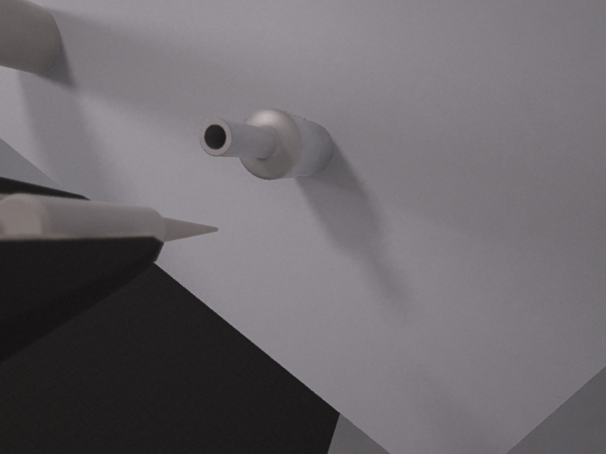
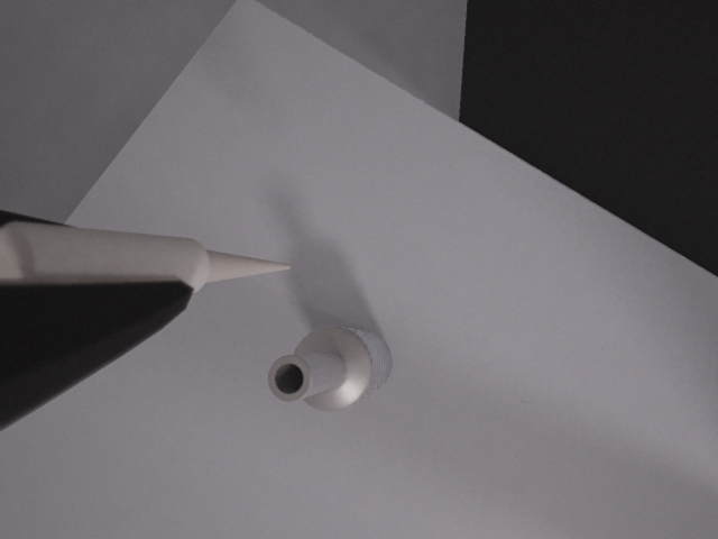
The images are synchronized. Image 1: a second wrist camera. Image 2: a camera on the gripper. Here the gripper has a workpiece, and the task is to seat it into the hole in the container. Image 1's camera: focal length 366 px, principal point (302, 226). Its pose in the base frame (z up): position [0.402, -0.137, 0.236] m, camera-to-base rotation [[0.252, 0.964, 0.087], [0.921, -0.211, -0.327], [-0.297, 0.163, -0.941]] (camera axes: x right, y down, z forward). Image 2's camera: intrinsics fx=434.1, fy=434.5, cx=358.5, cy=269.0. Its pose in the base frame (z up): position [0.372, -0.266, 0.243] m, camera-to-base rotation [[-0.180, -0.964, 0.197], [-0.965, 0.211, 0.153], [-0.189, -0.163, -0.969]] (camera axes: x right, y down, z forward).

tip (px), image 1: (216, 229)
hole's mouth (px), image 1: (215, 137)
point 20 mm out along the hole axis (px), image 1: (186, 133)
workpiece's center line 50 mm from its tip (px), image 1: (143, 229)
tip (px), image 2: (288, 266)
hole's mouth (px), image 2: (289, 378)
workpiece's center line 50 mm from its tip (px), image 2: (186, 266)
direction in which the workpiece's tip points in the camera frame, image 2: [0.32, 0.00, 0.95]
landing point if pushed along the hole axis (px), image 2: (294, 269)
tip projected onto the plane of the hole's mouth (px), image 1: (223, 227)

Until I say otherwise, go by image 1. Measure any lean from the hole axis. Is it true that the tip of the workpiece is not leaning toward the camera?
Yes

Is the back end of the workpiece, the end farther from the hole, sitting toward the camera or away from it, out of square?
Toward the camera

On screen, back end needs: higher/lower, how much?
Lower, 9°

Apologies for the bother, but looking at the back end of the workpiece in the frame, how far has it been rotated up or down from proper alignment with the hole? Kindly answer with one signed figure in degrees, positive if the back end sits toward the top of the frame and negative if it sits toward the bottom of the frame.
+9°

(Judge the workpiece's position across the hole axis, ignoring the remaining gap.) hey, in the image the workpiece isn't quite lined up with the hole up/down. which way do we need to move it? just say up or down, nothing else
up

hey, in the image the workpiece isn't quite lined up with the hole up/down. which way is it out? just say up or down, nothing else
down

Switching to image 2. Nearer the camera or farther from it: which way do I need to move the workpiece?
Nearer the camera.
